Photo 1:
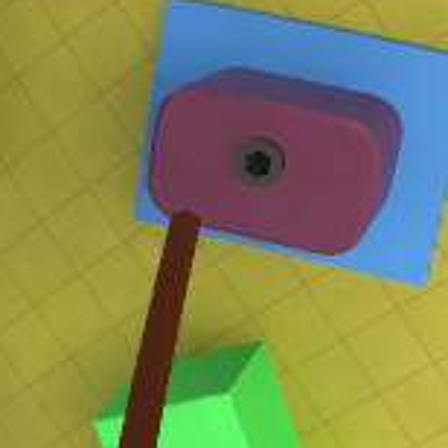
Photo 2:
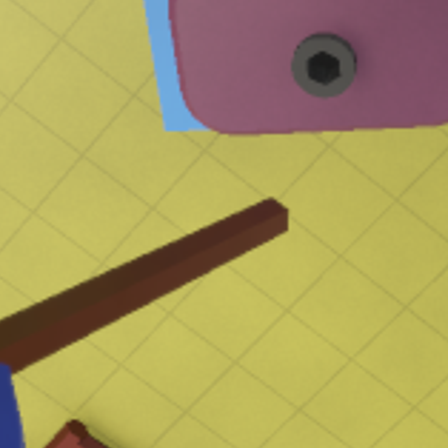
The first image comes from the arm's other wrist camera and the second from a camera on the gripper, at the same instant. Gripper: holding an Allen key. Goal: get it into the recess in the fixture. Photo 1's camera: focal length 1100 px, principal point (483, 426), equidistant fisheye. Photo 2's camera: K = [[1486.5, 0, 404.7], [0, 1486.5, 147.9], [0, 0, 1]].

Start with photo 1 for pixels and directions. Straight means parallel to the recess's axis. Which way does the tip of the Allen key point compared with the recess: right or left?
Left
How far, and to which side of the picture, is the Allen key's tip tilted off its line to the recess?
8° to the left
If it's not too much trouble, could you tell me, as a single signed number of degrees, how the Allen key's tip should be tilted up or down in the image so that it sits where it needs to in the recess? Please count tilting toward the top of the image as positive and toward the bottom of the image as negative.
-19°
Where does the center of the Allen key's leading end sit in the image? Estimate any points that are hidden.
(185, 222)
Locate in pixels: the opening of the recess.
(257, 164)
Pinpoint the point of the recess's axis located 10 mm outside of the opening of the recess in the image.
(243, 175)
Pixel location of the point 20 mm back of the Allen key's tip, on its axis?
(167, 304)
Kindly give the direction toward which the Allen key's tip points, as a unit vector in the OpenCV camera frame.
[-0.08, -0.70, 0.71]
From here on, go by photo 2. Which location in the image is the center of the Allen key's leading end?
(272, 217)
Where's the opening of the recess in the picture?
(323, 68)
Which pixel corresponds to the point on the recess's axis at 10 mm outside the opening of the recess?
(314, 95)
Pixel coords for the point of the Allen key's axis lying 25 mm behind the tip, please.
(176, 264)
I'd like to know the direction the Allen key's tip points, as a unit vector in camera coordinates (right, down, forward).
[0.31, -0.15, 0.94]
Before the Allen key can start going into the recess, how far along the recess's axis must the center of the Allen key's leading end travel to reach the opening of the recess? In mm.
45 mm
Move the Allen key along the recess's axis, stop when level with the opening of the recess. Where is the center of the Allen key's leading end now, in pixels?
(318, 73)
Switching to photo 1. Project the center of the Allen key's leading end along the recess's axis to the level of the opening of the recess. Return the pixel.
(262, 161)
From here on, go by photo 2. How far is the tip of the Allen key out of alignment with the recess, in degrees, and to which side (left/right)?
18 degrees, right
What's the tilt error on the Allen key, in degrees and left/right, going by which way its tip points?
18° right
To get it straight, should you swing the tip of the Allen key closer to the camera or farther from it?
closer
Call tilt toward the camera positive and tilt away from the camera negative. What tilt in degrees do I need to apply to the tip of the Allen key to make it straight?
+11°
